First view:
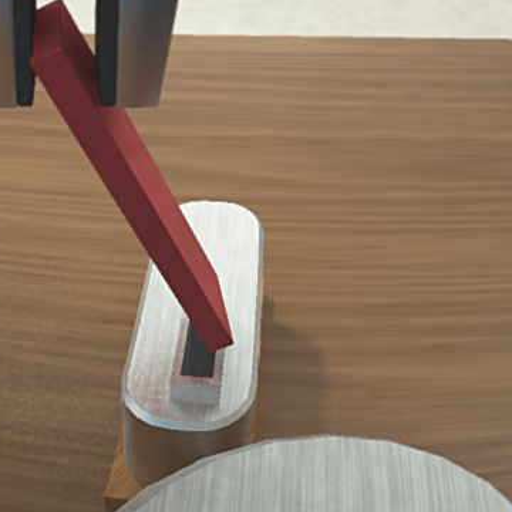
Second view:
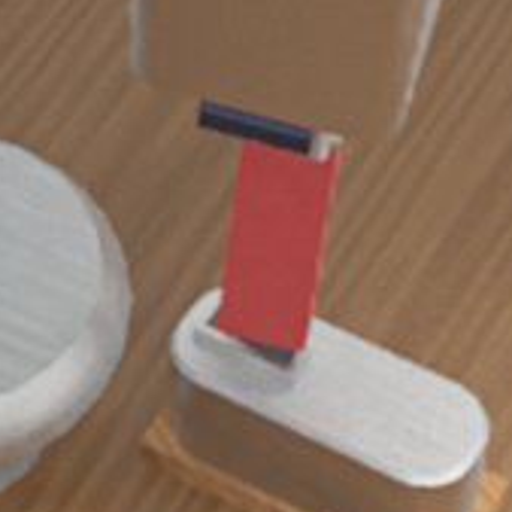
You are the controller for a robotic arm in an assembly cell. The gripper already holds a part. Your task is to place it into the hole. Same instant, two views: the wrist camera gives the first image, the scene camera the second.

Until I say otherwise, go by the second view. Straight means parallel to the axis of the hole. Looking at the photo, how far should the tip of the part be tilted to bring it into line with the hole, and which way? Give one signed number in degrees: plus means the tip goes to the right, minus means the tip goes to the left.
6°

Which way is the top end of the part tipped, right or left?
It's tipped right.

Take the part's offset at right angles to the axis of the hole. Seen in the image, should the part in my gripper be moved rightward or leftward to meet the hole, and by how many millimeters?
Leftward, 1.6 mm

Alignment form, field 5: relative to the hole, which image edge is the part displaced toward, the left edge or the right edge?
Right edge

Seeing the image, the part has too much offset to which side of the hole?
The right

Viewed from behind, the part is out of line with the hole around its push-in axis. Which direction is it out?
Counterclockwise

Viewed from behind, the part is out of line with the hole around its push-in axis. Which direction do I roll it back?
Clockwise

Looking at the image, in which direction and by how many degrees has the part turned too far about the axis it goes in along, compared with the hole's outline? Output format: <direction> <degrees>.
counterclockwise 14

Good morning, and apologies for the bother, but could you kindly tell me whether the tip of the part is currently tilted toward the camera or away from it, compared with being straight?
Toward

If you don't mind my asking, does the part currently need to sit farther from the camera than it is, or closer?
farther

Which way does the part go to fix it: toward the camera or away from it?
Away from the camera, 2.9 mm.
